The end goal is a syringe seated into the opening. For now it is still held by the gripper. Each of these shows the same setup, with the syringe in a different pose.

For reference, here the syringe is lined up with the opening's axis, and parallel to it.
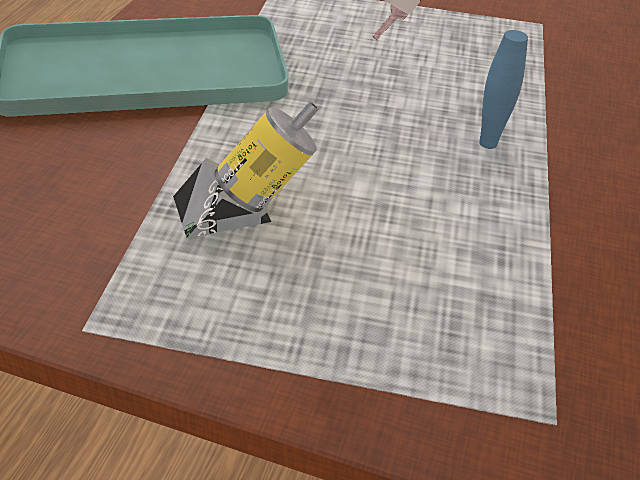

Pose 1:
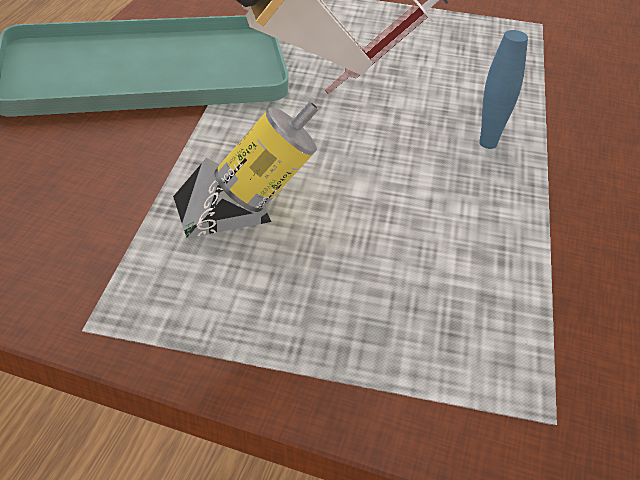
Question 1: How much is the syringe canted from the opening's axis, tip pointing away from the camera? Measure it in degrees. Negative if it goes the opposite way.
-4
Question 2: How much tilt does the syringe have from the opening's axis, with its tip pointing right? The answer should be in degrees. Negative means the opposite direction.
-7
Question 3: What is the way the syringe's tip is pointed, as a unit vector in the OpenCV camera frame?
[-0.76, 0.60, 0.26]

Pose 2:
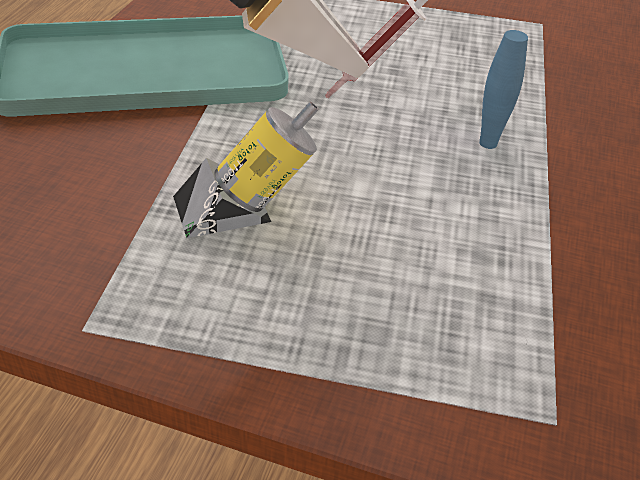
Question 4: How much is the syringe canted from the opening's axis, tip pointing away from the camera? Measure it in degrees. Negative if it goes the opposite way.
5
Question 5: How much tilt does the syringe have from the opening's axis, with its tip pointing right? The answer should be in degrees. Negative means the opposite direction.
-3
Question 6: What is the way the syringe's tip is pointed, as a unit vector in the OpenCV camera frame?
[-0.68, 0.61, 0.41]

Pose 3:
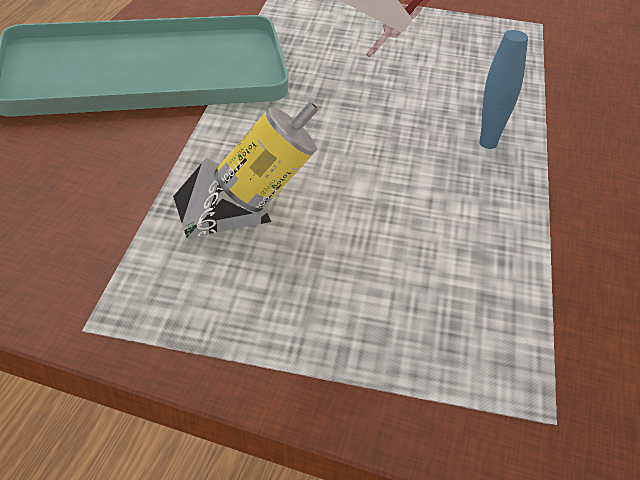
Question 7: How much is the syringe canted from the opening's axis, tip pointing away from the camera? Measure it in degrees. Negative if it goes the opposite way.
0
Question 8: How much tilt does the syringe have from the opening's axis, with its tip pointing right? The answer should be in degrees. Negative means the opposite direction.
0
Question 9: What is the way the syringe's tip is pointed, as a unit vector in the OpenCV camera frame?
[-0.66, 0.67, 0.34]

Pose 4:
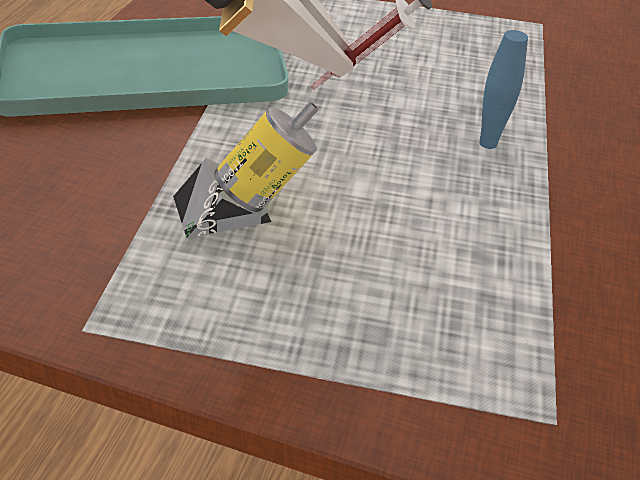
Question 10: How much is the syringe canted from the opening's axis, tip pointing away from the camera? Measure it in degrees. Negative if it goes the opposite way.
17
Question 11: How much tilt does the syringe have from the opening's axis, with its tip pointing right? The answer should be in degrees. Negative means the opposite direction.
-9
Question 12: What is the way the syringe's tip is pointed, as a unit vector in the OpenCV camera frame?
[-0.69, 0.44, 0.57]

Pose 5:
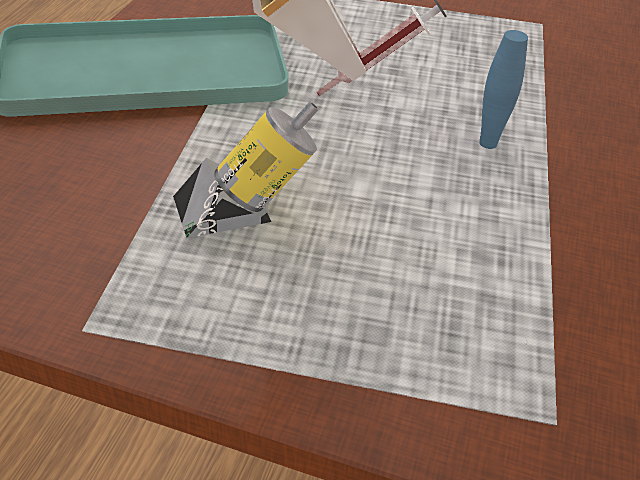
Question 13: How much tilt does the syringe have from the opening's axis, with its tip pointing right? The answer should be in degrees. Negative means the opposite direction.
-13
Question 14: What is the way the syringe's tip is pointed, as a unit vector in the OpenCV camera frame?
[-0.81, 0.52, 0.28]

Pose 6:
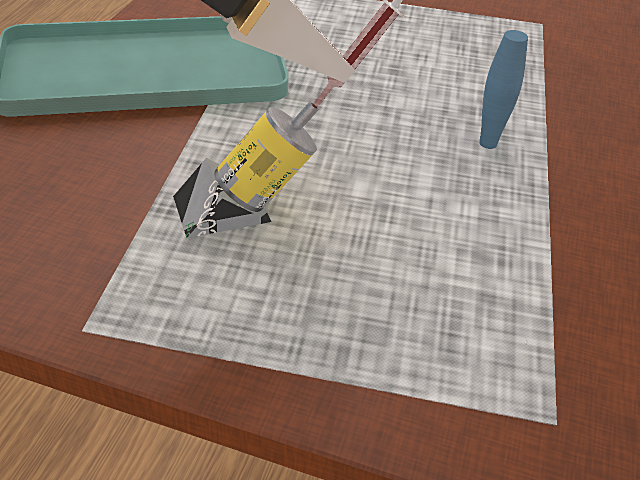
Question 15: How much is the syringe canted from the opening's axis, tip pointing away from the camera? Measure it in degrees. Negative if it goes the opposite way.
-3
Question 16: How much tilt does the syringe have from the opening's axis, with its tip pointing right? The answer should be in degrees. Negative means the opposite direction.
4
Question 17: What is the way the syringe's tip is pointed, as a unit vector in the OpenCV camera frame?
[-0.62, 0.73, 0.30]

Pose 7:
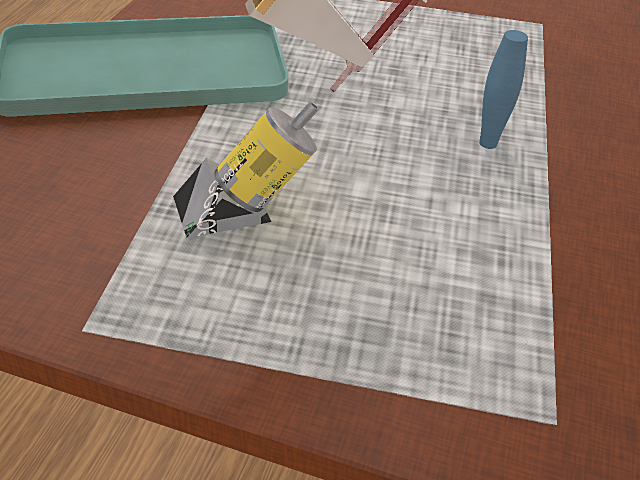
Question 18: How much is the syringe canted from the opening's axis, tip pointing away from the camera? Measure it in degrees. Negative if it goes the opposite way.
0
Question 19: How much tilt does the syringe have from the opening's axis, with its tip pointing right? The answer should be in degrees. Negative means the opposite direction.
2
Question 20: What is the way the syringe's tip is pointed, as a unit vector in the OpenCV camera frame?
[-0.63, 0.70, 0.34]
